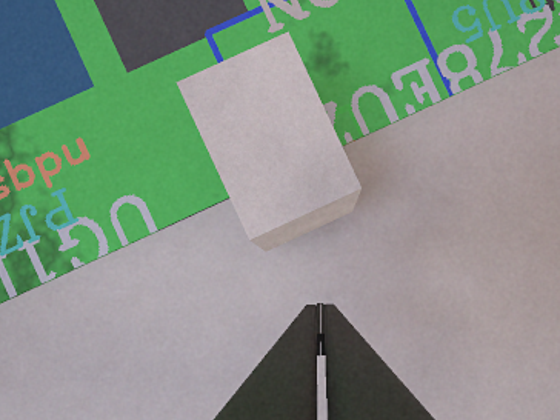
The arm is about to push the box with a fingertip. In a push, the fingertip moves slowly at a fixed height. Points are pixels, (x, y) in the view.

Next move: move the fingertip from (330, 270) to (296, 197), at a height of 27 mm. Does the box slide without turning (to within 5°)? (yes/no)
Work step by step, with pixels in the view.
In the view, it goes mostly up.
The center of mass is at (275, 155).
The push's line passes through the center of mass.
Pushing up, through the center of mass, slides it with almost no turn.
Answer: yes
